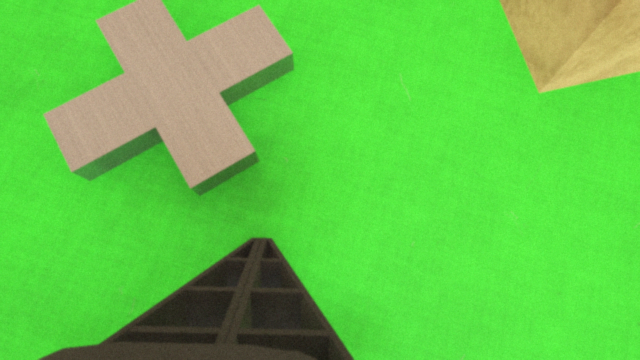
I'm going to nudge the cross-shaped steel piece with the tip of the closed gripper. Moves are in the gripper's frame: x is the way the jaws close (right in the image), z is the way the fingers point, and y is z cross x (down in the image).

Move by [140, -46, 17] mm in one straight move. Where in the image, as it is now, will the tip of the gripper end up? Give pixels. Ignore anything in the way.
[616, 138]

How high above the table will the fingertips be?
14 mm

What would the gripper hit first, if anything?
Nothing
